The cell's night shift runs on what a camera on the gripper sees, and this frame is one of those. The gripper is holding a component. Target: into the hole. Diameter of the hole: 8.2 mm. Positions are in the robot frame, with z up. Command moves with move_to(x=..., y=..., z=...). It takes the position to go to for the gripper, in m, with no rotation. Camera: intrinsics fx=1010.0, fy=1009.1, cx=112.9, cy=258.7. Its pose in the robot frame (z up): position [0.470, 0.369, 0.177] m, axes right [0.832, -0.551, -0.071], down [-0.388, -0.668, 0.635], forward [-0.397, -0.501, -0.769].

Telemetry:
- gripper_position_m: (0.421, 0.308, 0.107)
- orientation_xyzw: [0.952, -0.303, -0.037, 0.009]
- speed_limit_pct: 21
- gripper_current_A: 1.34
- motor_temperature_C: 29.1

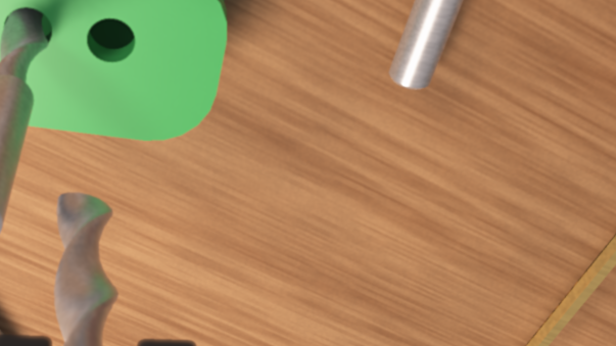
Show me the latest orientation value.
[0.952, -0.303, -0.037, 0.009]
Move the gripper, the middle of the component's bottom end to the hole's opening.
move_to(x=0.424, y=0.312, z=0.067)
